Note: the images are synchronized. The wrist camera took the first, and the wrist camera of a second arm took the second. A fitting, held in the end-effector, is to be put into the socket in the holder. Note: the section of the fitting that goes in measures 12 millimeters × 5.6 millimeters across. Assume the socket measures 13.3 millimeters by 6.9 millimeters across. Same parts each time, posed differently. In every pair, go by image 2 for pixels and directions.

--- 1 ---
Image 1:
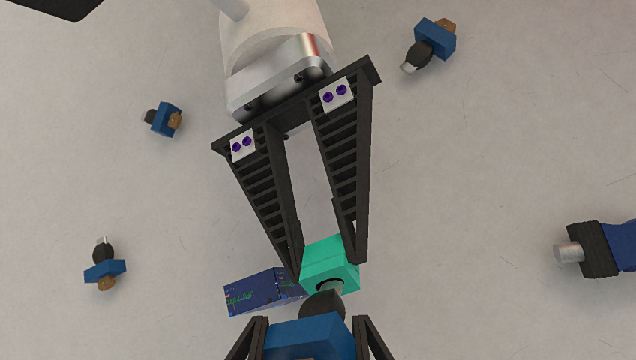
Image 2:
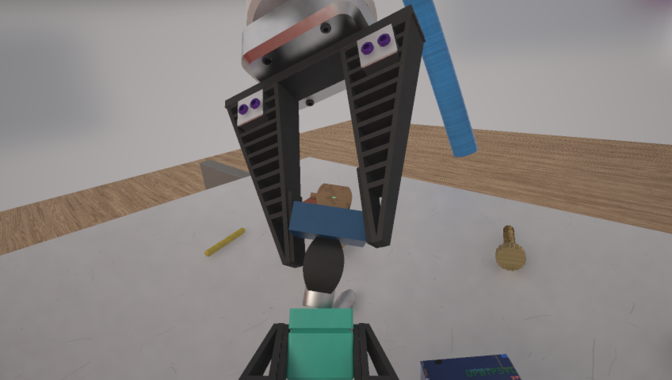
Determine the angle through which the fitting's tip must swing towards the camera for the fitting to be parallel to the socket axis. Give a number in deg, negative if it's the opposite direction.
11
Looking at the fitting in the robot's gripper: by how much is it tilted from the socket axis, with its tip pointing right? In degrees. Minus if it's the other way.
-8
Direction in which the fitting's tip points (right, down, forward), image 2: [-0.15, 0.95, -0.28]

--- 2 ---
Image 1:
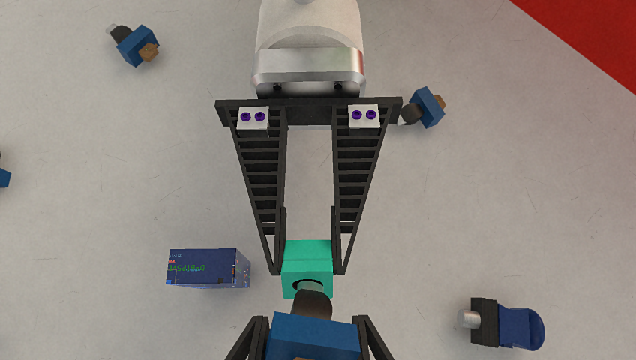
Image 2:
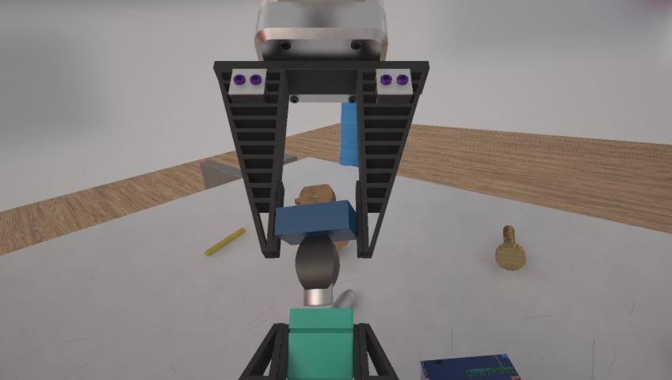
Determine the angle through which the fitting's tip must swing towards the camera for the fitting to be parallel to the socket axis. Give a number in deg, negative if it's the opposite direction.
4
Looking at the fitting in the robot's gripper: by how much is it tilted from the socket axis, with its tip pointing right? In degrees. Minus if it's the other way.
2
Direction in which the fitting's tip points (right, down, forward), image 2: [0.02, 0.92, -0.38]

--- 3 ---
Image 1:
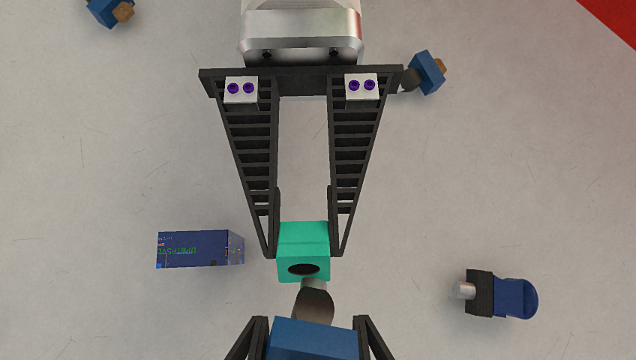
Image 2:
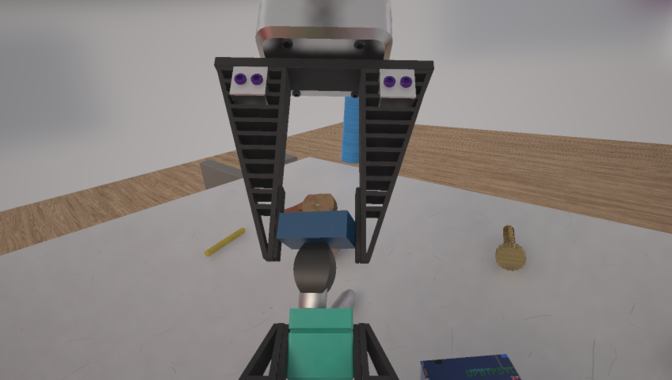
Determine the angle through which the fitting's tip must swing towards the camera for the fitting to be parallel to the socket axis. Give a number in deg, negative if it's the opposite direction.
3
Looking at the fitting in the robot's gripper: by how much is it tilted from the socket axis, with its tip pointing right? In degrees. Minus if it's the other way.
-3
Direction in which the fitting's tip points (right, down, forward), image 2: [-0.05, 0.91, -0.40]

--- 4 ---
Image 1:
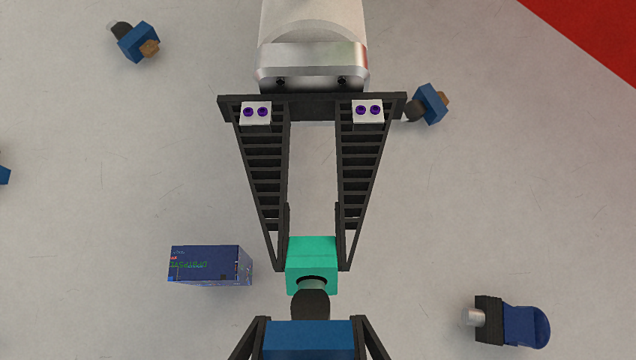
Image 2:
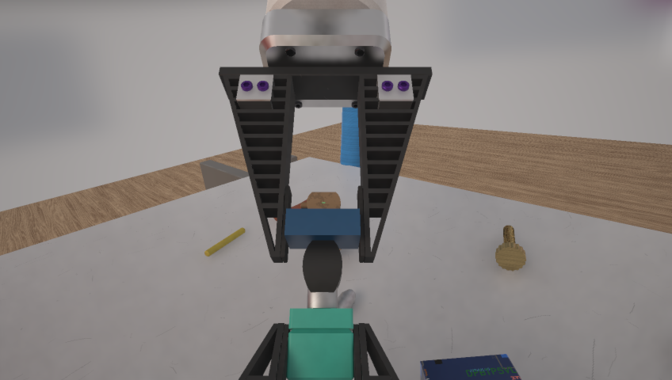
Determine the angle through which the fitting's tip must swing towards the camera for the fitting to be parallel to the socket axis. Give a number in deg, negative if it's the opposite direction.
0
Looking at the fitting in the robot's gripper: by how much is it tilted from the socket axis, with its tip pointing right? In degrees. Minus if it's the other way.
0
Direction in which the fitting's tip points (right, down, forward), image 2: [0.00, 0.89, -0.45]
